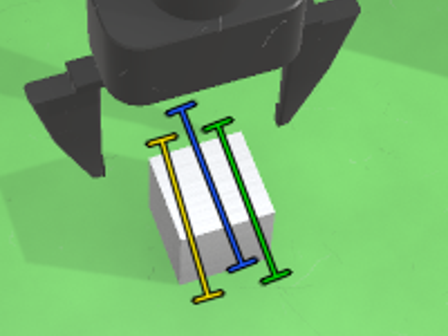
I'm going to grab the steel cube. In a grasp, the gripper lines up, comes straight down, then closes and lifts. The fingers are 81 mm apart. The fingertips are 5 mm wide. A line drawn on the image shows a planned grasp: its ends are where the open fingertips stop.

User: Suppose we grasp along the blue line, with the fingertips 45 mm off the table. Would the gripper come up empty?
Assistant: Yes.
